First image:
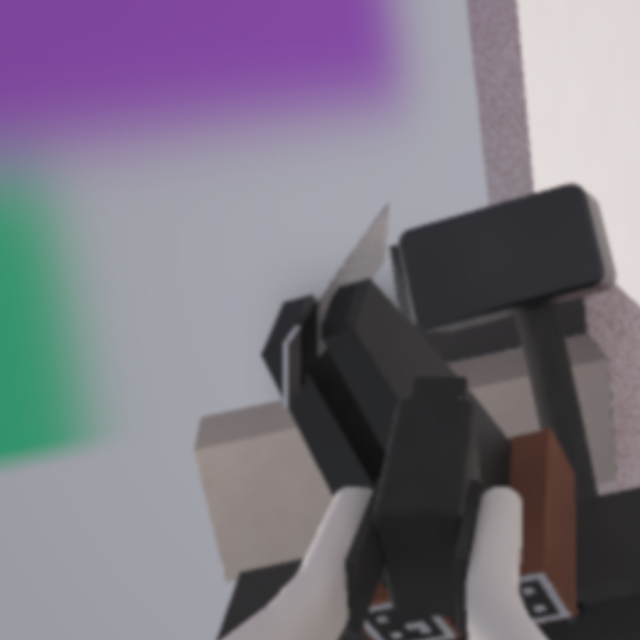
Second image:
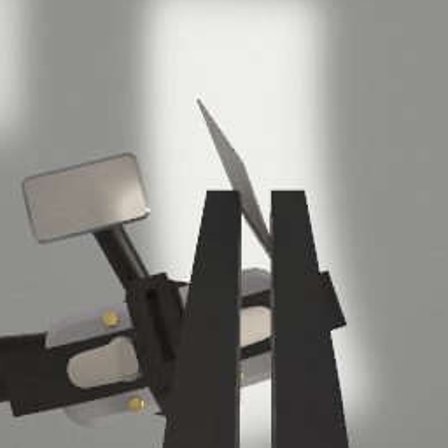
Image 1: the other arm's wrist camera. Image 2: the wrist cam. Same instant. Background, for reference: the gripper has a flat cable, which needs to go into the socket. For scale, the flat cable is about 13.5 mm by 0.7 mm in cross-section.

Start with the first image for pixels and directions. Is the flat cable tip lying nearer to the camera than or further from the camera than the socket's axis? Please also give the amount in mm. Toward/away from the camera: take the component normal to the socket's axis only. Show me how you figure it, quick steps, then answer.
The first image: leading end at (285, 377), socket at (445, 424)
The second image: leading end at (264, 248), socket at (159, 323)
Let g be the gap along the axis, d the offset away from the first image's camera, and s the offset to the right in the first image
s ≈ -24.7 mm
In the first image it looks 3.9 mm out along the axis: 0.76 g - 0.65 d - 0.08 s = 3.9
In the second image it looks 7.3 mm out along the axis: 0.41 g - 0.88 d - 0.23 s = 7.3
Solving: g = 1.6 mm, d = -1.1 mm
So: 1.1 mm nearer

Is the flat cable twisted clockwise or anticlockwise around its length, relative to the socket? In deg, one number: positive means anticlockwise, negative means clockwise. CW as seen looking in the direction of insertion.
10

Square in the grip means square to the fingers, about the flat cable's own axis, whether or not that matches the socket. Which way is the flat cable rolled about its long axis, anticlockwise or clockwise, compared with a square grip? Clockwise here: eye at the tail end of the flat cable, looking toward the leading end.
Anticlockwise

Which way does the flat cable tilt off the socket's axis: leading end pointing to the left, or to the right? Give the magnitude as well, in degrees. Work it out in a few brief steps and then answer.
Leading end at (285, 377)
30 mm back along its center line: (365, 262)
If it were straight, that would be at (332, 253)
The difference has a component of 34.7 px to the right
At about 5.79 px/mm, that's 34.7 / 5.79 = 6.0 mm
Its tail end leans asin(6.0 / 30) = 12° that way, so its leading end points to the left
So: 12° left
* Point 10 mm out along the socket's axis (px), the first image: (453, 376)
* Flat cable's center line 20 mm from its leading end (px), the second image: (245, 199)
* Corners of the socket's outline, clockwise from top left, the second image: (144, 290), (155, 288), (175, 358), (164, 361)
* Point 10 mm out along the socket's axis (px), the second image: (151, 300)
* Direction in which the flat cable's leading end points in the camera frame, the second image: [0.17, 0.61, 0.77]
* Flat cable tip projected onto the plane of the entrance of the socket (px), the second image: (264, 252)
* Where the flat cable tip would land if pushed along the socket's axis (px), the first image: (282, 384)

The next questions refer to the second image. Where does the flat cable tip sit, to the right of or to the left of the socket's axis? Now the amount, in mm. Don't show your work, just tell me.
21.3 mm right

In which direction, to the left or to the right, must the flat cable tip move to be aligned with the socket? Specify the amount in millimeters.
21.3 mm left

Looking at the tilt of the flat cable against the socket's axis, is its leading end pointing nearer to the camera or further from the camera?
Further

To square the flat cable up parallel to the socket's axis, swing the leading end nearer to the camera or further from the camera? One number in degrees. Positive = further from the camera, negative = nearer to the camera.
-5

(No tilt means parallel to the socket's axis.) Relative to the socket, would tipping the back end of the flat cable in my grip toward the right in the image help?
Yes
